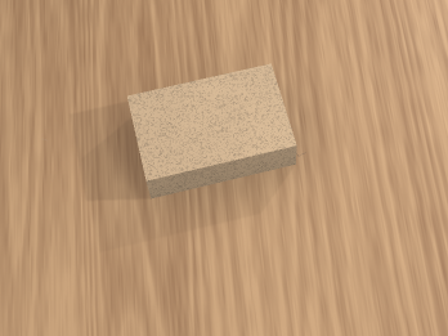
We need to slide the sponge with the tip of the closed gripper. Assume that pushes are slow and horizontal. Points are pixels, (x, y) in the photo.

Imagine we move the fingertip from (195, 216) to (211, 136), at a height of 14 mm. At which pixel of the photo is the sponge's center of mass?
(211, 130)

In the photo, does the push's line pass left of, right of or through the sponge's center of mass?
Through it

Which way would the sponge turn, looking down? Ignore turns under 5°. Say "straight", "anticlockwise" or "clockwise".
straight
